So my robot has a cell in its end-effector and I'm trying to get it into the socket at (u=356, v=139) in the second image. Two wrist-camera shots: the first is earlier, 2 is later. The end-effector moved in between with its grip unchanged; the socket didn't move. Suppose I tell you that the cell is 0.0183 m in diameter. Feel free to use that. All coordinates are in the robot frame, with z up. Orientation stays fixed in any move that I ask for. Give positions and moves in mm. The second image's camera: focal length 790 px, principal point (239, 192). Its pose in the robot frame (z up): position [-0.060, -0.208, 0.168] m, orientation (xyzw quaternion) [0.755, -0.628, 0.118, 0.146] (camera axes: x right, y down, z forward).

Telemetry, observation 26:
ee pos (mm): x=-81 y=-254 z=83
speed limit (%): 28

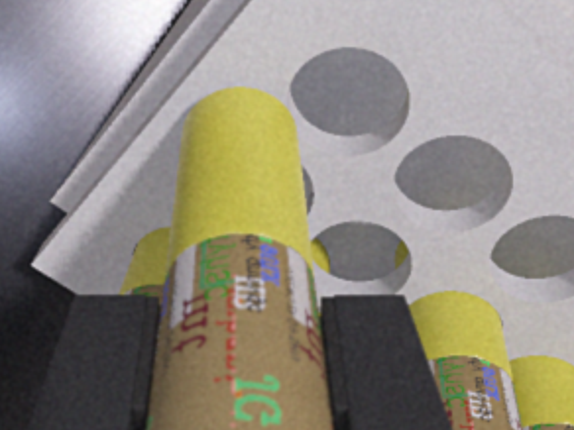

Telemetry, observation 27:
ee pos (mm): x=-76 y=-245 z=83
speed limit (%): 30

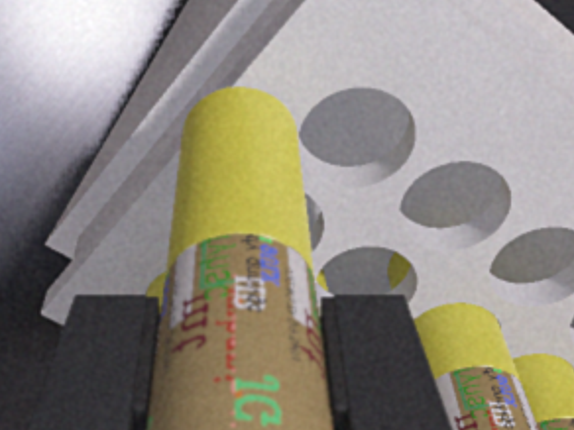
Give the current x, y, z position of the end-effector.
x=-76 y=-245 z=83

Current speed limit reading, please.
30%

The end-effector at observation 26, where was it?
x=-81 y=-254 z=83

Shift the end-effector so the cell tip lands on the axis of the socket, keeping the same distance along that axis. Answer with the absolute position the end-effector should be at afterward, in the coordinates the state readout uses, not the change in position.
x=-73 y=-262 z=89
